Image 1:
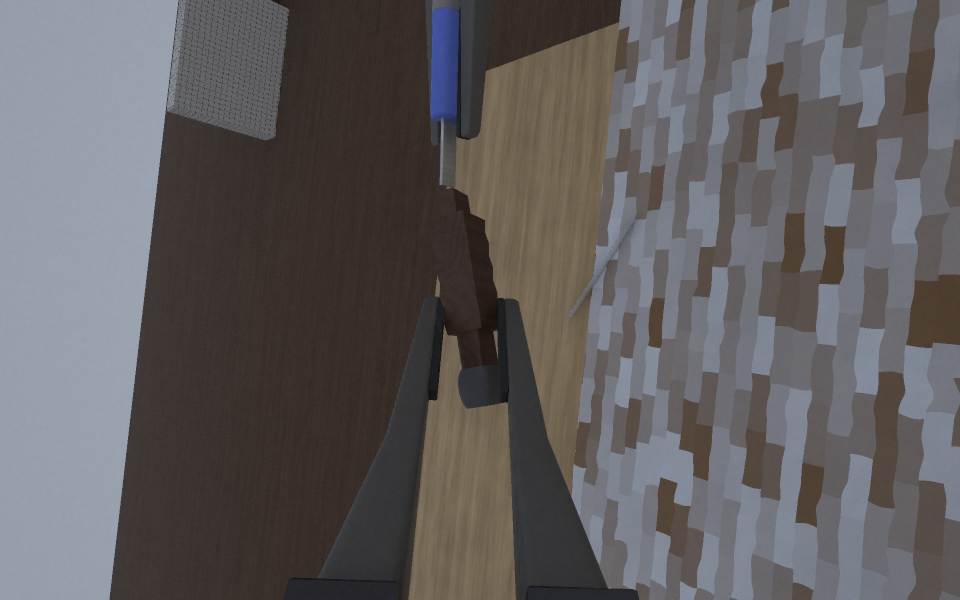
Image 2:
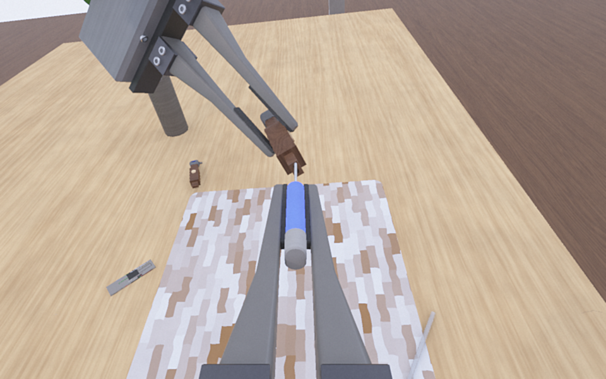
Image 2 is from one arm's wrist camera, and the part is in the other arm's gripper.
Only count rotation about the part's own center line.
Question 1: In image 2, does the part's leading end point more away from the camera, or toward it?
Toward

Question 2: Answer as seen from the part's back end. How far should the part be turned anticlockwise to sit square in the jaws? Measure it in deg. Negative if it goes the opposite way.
-29

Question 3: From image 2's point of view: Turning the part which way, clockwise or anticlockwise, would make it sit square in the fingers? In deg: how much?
29° anticlockwise

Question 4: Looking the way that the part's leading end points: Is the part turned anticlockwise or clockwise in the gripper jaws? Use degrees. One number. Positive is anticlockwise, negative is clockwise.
29

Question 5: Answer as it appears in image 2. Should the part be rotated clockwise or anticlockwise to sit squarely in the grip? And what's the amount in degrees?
29° anticlockwise
